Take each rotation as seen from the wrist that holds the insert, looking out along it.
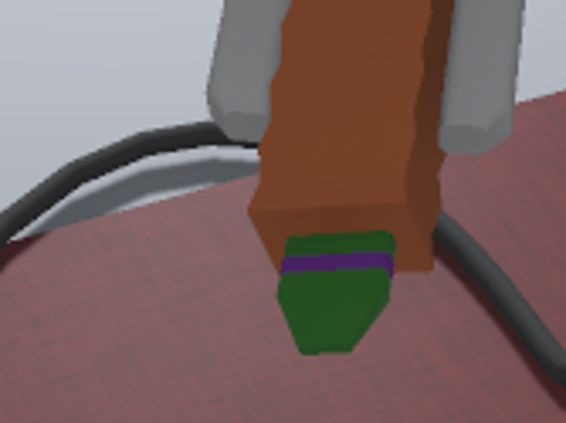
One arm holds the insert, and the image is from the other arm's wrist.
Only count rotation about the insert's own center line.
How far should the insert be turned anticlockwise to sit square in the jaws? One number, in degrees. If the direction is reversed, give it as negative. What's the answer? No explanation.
12
